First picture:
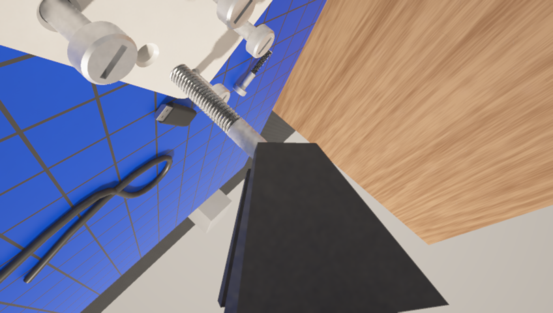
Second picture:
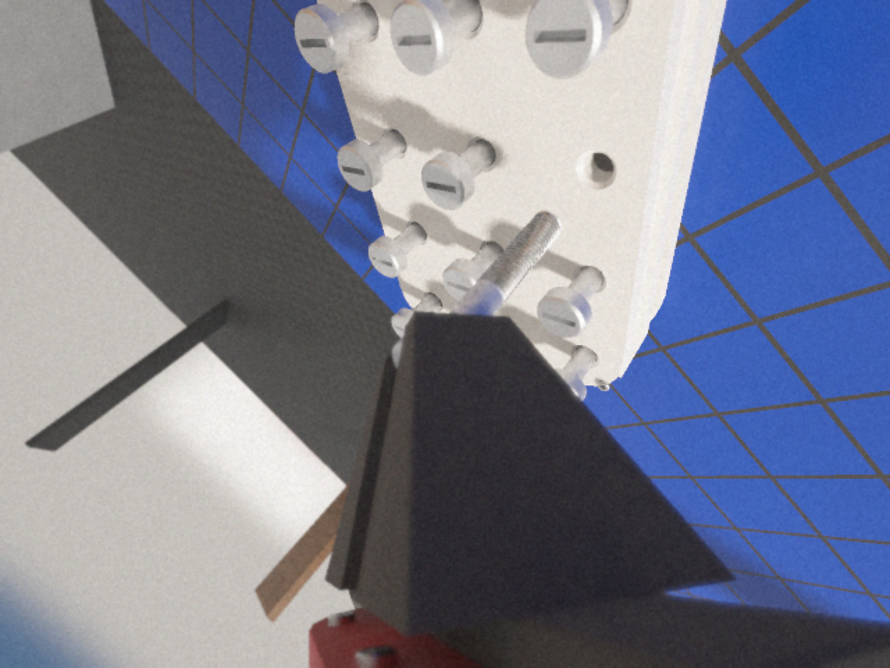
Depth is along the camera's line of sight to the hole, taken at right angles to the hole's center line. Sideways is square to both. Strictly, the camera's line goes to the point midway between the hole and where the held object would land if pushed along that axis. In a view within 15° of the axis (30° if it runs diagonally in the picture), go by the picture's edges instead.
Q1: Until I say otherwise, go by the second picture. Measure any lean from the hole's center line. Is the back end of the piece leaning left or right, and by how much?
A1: Right, 2°
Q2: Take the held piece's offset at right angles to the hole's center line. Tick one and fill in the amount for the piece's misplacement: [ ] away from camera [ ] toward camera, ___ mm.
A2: Away from camera, 8 mm
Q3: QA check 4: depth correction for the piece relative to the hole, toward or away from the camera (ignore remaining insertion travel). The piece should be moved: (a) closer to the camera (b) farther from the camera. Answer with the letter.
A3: a
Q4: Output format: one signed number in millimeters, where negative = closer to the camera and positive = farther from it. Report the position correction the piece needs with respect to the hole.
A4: -8
